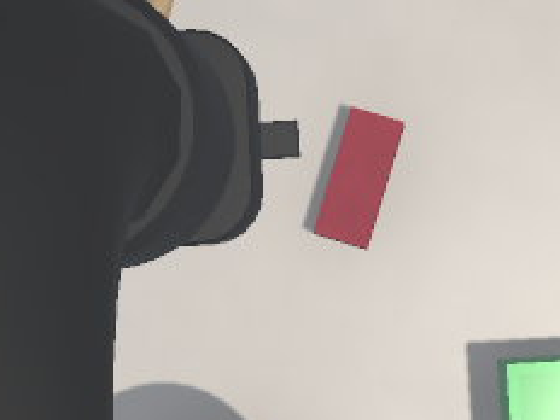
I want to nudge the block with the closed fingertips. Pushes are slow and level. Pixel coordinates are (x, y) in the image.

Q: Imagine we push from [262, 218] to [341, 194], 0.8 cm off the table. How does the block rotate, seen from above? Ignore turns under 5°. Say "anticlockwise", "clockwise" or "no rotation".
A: anticlockwise
